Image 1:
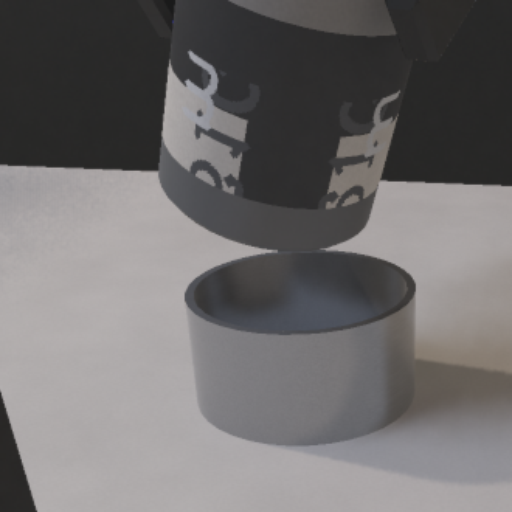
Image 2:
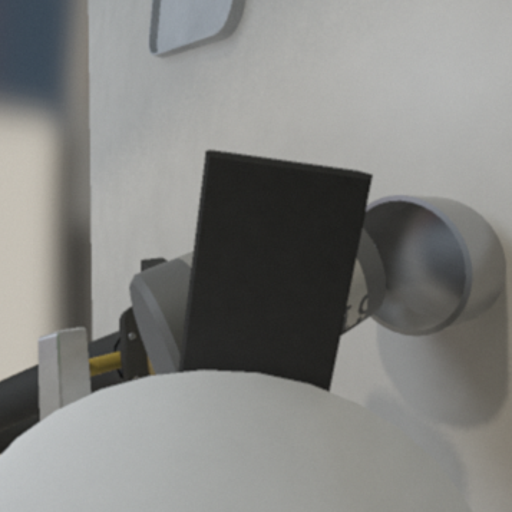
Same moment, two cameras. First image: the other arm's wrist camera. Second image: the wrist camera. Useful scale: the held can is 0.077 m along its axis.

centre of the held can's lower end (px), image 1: [265, 196]
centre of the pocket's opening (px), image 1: [300, 287]
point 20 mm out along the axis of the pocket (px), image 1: [296, 208]
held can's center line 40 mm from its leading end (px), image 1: [298, 18]
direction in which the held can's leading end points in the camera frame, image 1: [-0.23, 0.70, 0.67]
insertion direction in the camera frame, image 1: [0.02, 0.85, 0.52]
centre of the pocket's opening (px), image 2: [397, 263]
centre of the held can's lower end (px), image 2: [337, 258]
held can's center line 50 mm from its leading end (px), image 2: [232, 313]
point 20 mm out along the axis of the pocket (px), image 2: [367, 267]
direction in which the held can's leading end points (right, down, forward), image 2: [0.84, -0.29, 0.47]
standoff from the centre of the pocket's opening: 25 mm
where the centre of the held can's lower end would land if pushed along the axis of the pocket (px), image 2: [376, 254]
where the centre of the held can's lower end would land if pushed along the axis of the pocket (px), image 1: [272, 301]
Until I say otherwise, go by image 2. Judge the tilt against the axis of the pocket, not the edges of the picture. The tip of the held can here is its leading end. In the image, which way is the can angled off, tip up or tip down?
Tip up
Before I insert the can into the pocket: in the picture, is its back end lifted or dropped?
Dropped
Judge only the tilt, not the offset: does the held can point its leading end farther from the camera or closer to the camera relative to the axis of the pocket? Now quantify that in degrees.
closer, 10°
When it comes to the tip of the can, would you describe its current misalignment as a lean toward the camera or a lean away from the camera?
Toward
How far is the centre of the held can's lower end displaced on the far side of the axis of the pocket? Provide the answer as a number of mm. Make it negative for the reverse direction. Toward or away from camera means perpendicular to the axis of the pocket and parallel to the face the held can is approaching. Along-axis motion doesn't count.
+9
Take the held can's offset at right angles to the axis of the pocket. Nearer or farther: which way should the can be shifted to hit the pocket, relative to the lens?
Nearer
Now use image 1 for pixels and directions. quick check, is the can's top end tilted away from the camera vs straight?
no
